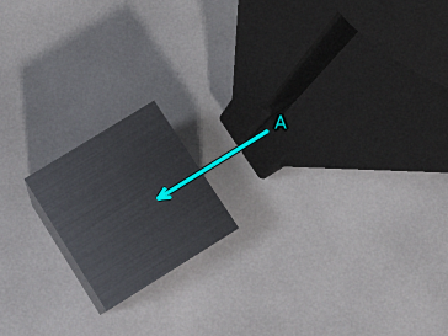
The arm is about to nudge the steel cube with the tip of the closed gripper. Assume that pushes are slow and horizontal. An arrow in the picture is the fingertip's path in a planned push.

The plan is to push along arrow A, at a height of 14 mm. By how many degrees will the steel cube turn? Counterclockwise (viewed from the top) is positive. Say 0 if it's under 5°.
0

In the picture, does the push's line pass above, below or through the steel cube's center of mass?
Through it

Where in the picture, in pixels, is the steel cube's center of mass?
[125, 215]

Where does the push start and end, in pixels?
From [266, 131] to [158, 198]
